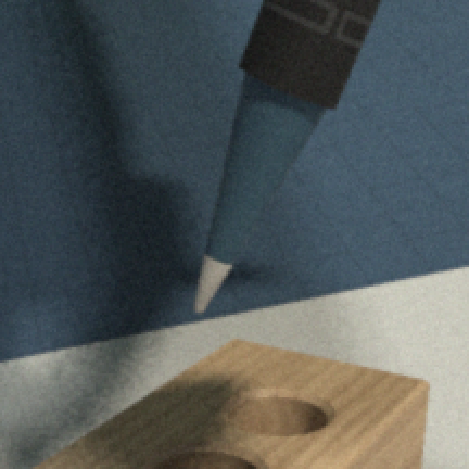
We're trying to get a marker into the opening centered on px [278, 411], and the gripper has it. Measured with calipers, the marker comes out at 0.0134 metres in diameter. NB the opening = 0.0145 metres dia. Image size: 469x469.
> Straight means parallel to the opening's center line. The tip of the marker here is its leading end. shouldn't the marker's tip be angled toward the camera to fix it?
no
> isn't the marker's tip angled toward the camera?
yes
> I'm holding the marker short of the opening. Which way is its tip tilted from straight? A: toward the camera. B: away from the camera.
A
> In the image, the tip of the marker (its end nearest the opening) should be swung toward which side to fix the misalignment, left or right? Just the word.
right
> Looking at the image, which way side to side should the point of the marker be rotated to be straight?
Right
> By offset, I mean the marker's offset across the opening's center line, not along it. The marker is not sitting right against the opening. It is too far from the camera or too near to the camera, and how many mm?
Too near to the camera, by 1.3 mm.
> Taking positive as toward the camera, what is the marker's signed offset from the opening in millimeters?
+1.3 mm
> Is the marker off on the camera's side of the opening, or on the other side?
the camera's side
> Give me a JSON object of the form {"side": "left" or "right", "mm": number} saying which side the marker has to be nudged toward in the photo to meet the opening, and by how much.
{"side": "right", "mm": 11.5}
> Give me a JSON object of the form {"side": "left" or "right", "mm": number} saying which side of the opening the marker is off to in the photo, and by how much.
{"side": "left", "mm": 11.5}
